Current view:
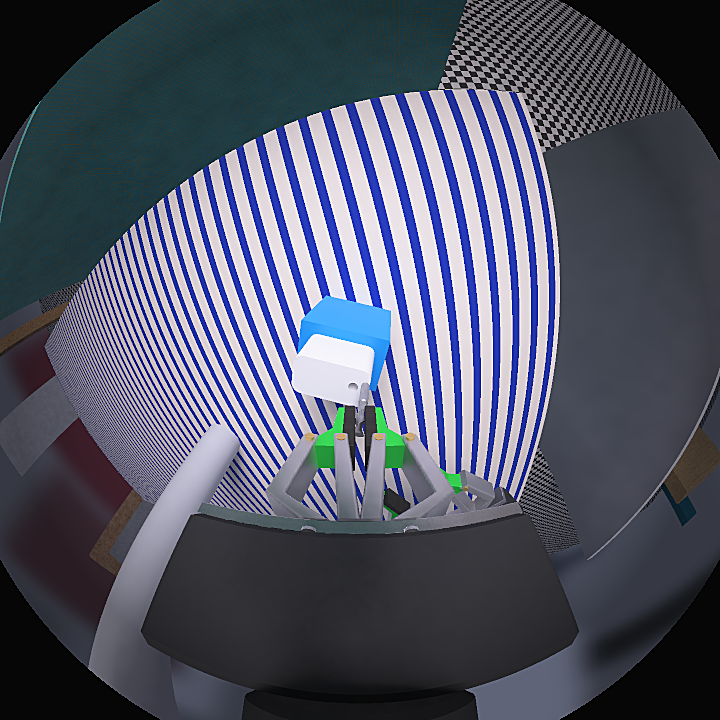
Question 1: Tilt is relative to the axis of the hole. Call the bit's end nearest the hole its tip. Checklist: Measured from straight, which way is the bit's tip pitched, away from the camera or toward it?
The tip is pitched 9° away from the camera.
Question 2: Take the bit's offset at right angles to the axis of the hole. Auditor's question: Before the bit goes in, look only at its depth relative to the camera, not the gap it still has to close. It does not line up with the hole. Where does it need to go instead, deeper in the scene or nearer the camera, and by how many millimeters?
Deeper in the scene, 6.5 mm
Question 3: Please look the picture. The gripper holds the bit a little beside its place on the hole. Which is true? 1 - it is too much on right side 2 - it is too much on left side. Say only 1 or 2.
1
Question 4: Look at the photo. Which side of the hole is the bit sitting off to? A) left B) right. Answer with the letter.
B
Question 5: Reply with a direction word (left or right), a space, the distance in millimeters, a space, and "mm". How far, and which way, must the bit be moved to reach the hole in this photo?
left 9.1 mm
